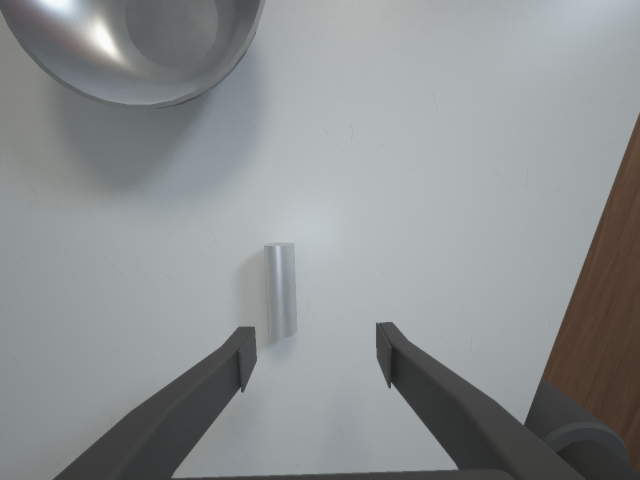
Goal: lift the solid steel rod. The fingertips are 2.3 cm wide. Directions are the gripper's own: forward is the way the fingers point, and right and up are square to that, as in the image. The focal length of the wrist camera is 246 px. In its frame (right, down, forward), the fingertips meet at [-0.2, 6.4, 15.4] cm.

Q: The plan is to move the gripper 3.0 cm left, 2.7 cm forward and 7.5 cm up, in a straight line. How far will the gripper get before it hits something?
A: All the way
